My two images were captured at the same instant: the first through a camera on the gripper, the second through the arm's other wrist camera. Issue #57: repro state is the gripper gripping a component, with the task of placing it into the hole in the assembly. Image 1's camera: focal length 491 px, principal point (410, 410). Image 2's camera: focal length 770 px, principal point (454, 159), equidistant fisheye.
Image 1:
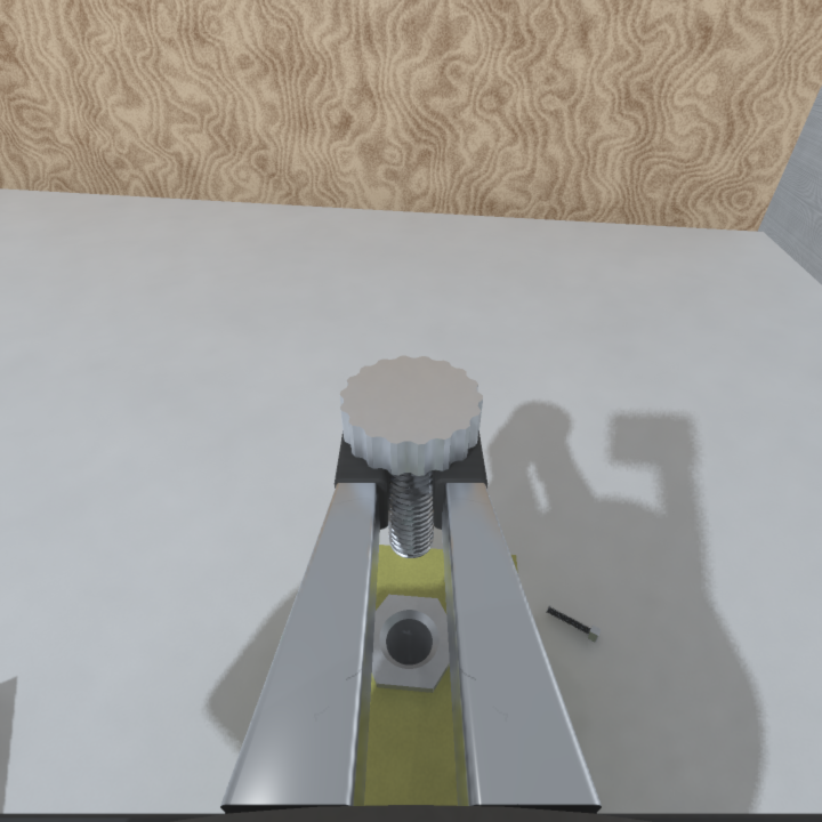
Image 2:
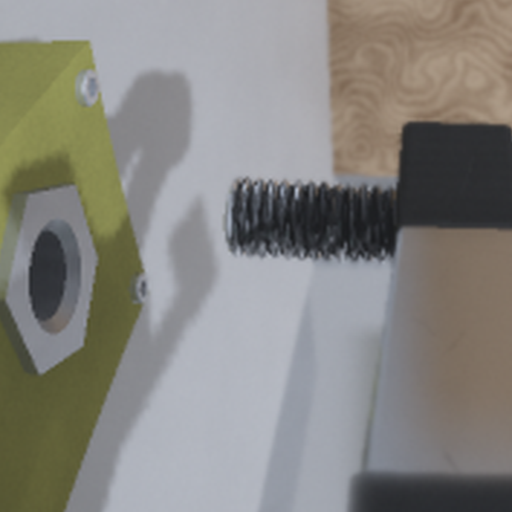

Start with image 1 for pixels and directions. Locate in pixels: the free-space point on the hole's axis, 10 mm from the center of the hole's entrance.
(409, 619)
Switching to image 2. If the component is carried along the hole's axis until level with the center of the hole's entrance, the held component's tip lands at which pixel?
(90, 209)
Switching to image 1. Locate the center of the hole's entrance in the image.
(409, 638)
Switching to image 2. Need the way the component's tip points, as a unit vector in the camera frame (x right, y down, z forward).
[-1.00, -0.04, -0.01]
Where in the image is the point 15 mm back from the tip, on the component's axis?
(335, 221)
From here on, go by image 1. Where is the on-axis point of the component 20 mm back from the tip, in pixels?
(411, 490)
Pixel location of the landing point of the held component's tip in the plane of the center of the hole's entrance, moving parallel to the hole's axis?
(411, 589)
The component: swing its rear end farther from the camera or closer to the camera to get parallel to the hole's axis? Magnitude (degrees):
1 degree farther
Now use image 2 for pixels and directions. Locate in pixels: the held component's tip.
(235, 216)
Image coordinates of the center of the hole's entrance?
(56, 276)
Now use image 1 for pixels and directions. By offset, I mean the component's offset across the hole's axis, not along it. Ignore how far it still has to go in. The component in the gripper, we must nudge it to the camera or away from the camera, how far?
To the camera, 15 mm.
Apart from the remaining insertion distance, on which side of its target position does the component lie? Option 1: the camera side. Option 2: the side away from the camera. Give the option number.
2
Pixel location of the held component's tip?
(411, 540)
